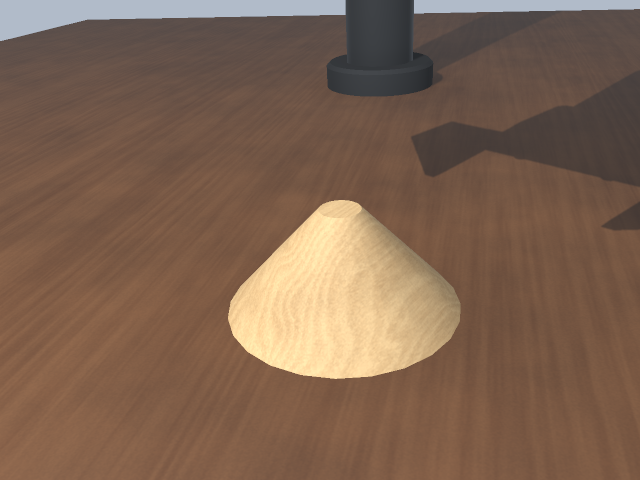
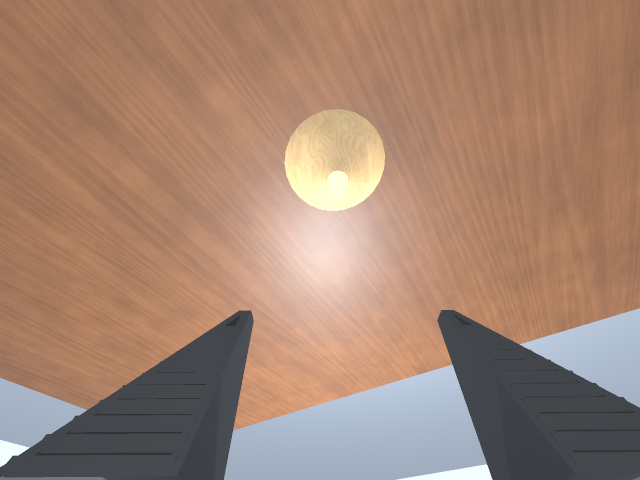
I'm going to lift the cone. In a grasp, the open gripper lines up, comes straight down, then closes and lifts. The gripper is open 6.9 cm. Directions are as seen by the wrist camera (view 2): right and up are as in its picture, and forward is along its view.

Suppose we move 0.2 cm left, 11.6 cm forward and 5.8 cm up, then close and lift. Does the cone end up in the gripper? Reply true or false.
false

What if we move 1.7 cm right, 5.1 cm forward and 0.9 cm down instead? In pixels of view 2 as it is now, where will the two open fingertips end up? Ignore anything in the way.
[306, 303] and [424, 303]

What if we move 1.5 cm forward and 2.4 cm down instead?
[262, 358] and [421, 358]

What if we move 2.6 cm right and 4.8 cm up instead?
[322, 185] and [508, 185]

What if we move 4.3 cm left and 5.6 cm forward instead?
[207, 286] and [321, 285]

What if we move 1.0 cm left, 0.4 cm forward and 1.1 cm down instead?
[228, 340] and [407, 339]

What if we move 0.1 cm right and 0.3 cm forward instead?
[256, 313] and [437, 312]

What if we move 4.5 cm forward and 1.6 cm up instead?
[275, 260] and [398, 260]

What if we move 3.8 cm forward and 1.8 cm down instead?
[273, 327] and [403, 326]
